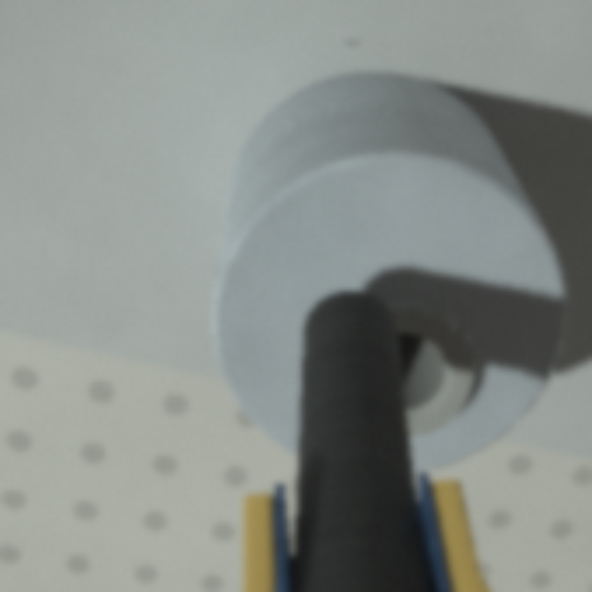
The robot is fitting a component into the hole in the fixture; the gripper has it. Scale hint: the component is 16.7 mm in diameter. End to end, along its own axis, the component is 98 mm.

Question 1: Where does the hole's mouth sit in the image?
[402, 377]
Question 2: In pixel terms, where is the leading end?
[350, 329]
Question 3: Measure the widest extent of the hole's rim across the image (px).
89 px
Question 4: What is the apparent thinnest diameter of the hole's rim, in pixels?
77 px
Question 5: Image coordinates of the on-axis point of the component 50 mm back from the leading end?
[356, 486]
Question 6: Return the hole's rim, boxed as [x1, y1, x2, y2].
[358, 337, 446, 415]
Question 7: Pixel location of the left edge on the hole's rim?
[358, 384]
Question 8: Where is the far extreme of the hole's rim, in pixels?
[408, 414]
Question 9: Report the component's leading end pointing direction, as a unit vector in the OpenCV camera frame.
[-0.05, -0.53, 0.84]
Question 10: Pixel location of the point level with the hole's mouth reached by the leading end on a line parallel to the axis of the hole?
[347, 307]
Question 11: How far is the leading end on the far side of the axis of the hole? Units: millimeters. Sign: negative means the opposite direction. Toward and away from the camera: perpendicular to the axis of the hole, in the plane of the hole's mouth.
-16
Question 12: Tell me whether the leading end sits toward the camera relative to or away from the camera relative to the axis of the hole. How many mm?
toward, 16 mm
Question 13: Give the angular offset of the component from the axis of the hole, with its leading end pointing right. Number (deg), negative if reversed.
2
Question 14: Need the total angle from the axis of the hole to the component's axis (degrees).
2°
